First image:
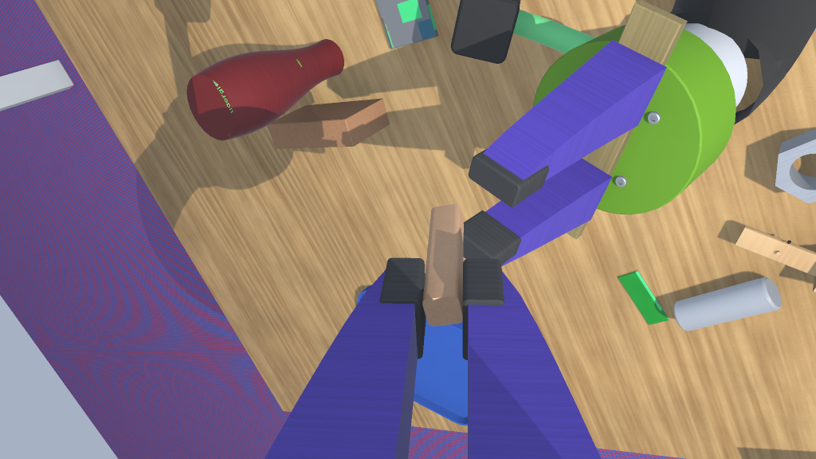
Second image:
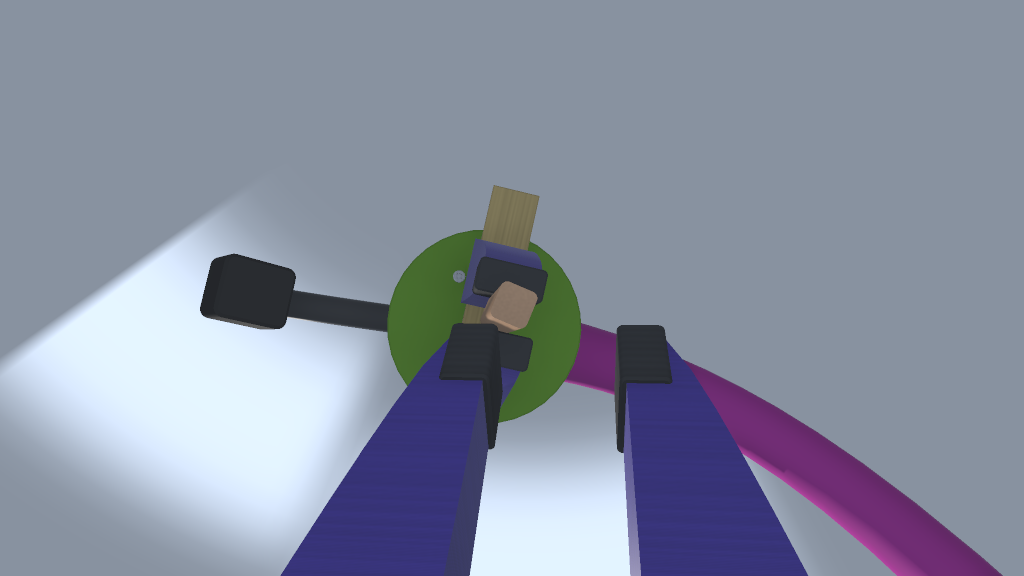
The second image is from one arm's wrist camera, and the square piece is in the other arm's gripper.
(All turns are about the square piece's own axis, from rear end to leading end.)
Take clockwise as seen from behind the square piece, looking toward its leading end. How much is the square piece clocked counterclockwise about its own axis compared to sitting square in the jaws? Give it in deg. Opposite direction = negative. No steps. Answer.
10
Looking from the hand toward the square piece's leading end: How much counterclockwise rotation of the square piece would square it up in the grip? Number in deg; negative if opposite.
-10
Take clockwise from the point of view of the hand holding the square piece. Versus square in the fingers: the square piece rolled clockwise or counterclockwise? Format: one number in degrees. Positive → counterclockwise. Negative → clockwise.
10
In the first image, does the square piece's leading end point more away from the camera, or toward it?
Away
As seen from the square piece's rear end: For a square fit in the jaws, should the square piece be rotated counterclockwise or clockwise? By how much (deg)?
10° clockwise
